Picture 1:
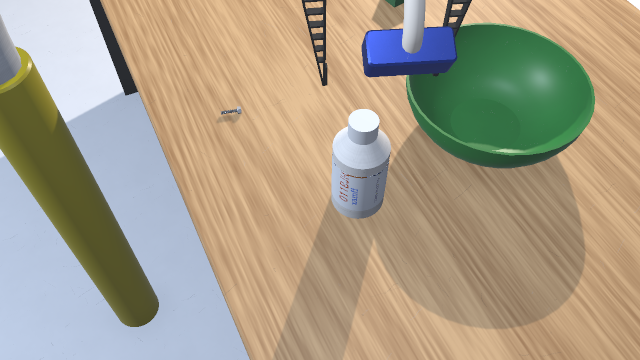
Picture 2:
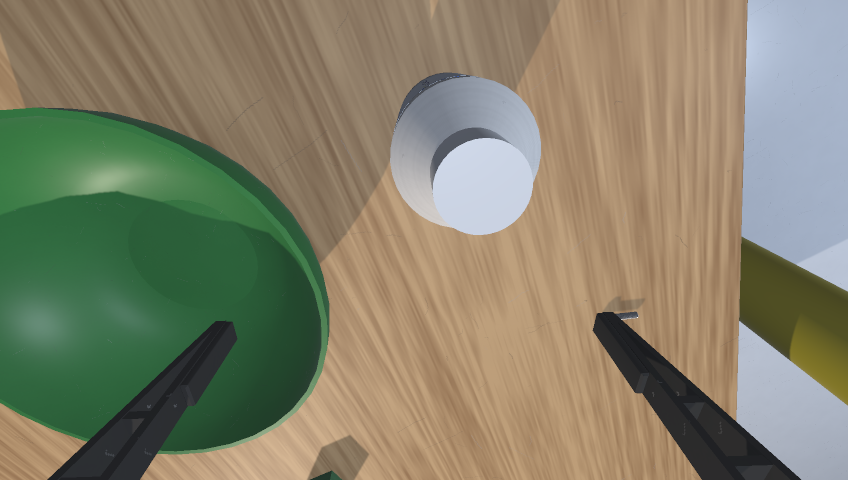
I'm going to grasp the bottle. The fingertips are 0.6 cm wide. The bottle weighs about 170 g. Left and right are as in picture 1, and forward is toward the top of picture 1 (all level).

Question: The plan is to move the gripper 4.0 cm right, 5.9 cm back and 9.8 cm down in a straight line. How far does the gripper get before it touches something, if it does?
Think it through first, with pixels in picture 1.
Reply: Path of the gripper's tip: (379, 78) to (416, 192)
Height above the table: 14.0 cm to 4.2 cm
After 5.1 cm, a finger hits the bottle at (344, 135).
Answer: About 5.1 cm
